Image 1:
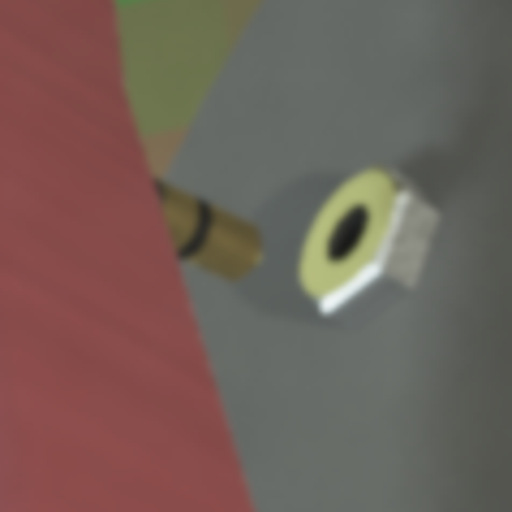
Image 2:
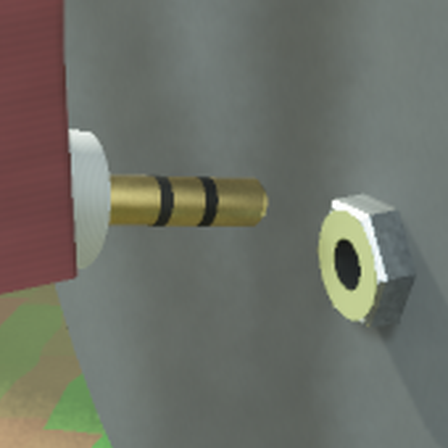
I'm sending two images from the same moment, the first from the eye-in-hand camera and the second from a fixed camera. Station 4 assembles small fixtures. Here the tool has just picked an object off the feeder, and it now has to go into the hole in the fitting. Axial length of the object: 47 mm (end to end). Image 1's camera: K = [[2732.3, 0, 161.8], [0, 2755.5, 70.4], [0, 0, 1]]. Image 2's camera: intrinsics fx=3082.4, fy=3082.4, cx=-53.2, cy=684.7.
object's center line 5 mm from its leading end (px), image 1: (180, 224)
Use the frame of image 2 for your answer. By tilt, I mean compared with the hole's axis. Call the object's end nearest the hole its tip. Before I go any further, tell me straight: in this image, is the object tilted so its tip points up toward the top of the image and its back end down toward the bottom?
No
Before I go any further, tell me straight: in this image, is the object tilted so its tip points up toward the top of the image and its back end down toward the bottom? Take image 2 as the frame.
No
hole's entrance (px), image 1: (347, 233)
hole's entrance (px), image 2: (347, 264)
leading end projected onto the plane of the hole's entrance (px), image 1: (344, 313)
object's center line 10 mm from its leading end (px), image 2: (133, 200)
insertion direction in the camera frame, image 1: [0.78, 0.48, 0.40]
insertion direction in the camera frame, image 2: [0.91, -0.23, 0.34]
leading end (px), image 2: (259, 202)
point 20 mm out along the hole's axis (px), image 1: (78, 68)
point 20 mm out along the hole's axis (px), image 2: (103, 315)
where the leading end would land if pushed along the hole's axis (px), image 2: (347, 185)
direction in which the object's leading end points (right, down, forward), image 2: [0.93, -0.04, 0.37]
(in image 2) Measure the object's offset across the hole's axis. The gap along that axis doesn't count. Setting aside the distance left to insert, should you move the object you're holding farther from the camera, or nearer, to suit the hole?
Farther
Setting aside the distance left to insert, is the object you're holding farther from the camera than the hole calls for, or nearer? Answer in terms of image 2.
Nearer
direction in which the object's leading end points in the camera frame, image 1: [0.75, 0.37, 0.54]
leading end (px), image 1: (247, 254)
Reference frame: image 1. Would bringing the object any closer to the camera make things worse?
Yes
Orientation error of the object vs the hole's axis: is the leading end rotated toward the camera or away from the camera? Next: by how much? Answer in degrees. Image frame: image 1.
away, 9°
